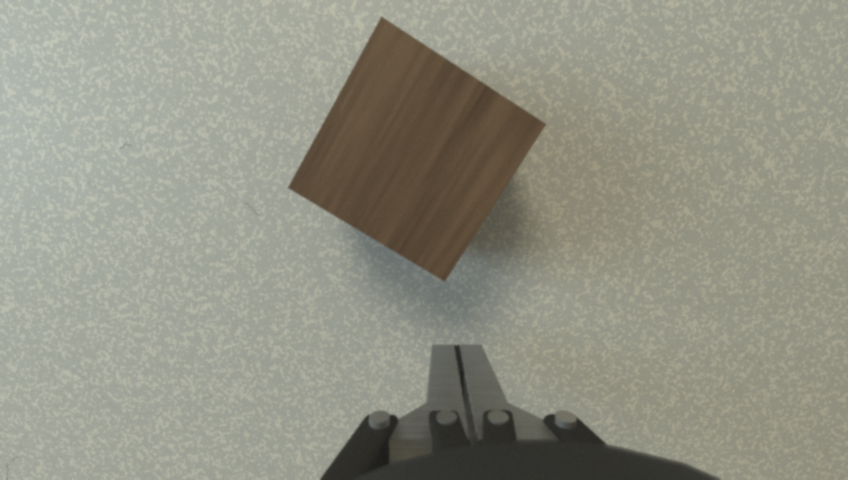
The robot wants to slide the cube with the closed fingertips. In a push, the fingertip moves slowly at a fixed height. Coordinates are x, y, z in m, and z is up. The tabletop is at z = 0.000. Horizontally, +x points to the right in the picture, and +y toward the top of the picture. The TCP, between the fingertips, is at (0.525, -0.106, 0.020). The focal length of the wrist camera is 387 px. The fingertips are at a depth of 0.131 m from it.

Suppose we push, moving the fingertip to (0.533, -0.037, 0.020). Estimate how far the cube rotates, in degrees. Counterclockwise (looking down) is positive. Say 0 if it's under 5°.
35
